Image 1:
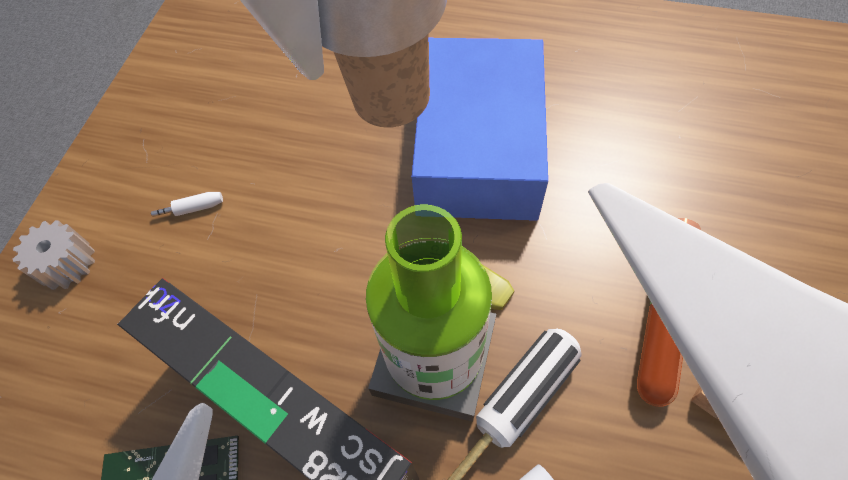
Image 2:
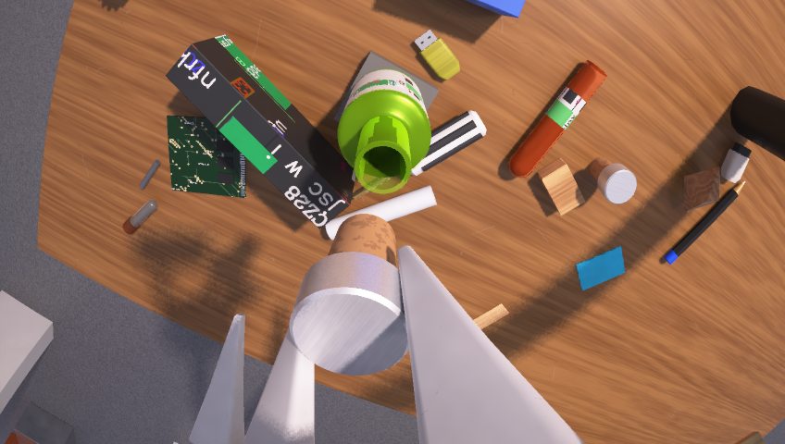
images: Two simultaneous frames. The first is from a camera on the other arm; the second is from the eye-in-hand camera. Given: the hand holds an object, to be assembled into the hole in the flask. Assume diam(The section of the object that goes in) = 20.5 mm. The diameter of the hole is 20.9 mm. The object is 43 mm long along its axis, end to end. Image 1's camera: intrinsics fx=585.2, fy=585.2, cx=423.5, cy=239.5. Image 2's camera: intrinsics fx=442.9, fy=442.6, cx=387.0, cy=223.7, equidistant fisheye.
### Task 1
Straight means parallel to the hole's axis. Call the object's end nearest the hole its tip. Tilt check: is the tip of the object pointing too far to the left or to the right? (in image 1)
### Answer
right

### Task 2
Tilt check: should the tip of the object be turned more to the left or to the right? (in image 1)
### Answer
left

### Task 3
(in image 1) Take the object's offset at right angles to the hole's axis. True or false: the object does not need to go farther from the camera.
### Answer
True

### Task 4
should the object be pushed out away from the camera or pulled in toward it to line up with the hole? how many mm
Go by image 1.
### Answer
pulled in toward the camera, 2 mm

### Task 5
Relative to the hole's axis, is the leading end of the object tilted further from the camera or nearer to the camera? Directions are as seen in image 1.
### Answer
further

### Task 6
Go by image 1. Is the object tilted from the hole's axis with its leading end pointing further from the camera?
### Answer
yes
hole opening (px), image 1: (423, 236)
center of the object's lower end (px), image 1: (391, 95)
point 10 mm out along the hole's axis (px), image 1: (421, 221)
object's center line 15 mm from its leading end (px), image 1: (382, 49)
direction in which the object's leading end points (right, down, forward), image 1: [0.08, 0.44, 0.90]
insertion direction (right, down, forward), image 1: [0.04, 0.47, 0.88]
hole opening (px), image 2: (382, 168)
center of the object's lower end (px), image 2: (365, 239)
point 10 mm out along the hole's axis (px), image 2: (382, 176)
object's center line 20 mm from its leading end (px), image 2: (359, 279)
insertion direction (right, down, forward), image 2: [0.01, -0.48, 0.88]
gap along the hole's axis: 67 mm
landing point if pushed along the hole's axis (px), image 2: (373, 162)
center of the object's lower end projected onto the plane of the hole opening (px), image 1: (409, 232)

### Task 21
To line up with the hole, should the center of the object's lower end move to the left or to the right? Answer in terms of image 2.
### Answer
right

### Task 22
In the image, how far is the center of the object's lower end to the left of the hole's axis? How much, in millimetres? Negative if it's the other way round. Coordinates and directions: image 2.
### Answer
4
